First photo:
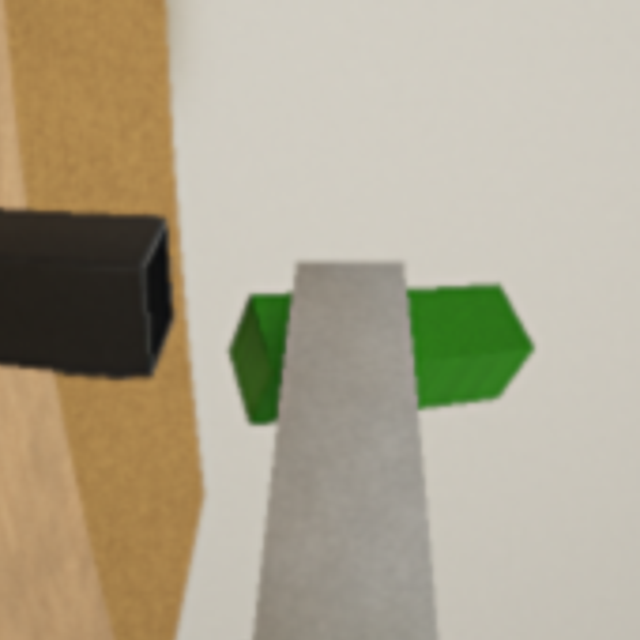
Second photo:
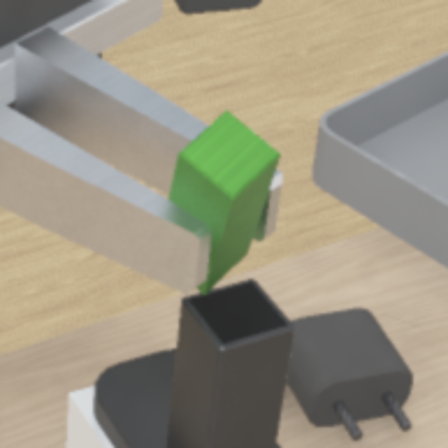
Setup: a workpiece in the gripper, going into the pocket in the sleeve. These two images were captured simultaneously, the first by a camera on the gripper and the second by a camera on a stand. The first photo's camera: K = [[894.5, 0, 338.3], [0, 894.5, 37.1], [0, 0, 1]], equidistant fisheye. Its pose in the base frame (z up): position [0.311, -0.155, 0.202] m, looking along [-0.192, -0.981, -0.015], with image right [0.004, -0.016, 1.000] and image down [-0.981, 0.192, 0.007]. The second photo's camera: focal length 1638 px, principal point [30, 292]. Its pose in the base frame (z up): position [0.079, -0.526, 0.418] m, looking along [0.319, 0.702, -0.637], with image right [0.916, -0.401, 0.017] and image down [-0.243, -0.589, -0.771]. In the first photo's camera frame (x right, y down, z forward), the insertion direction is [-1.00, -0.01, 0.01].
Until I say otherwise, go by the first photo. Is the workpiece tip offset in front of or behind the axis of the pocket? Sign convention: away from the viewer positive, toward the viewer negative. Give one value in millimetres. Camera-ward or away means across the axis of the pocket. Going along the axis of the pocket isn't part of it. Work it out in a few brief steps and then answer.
The first photo: leading end at [247, 360], pocket at [159, 295]
The second photo: leading end at [201, 254], pocket at [237, 312]
Let g be the gap along the axis, d the offset away from the first photo's camera, and s the offset downward in the first photo
s ≈ 9.7 mm
In the first photo it looks 13.7 mm out along the axis: 0.98 g + 0.21 d - 0.01 s = 13.7
In the second photo it looks 12.0 mm out along the axis: 0.77 g - 0.64 d - 0.04 s = 12.0
Solving: g = 14.5 mm, d = -1.9 mm
Final answer: -1.9
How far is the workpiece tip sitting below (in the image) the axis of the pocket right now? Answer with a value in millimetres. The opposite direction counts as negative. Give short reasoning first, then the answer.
Leading end at [247, 360], pocket at [159, 295]
Gap along the axis ≈ 14.5 mm
Pushed straight in, it lands at [155, 356]
Its miss has a component of 60.7 px toward the bottom of the picture
Scale that way ≈ 6.27 px/mm
Offset = 60.7 / 6.27 = 9.7 mm
Final answer: 9.7
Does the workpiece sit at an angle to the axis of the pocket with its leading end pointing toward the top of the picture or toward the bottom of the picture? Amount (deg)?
3° down
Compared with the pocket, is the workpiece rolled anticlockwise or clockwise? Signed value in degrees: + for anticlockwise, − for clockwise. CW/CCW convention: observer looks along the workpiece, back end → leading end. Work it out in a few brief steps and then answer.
Across its leading end, its midline runs from [237, 325] to [258, 397]
Matched to the pocket, that would run from [234, 338] to [261, 384]
So it's rolled about 23° anticlockwise
Final answer: 23
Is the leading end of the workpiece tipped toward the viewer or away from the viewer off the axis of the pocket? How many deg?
25° toward
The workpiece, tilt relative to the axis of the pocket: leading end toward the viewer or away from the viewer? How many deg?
25° toward
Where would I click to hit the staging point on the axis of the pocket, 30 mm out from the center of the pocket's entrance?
[349, 301]
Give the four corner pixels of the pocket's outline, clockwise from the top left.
[166, 225], [173, 316], [153, 369], [144, 270]
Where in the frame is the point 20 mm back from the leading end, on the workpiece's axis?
[364, 353]
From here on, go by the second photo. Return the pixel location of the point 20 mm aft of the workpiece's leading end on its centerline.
[212, 214]
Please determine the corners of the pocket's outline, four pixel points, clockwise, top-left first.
[187, 299], [251, 281], [288, 325], [223, 344]
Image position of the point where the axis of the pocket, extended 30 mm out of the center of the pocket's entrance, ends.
[251, 209]
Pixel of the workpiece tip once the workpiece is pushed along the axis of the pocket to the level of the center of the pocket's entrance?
[196, 303]
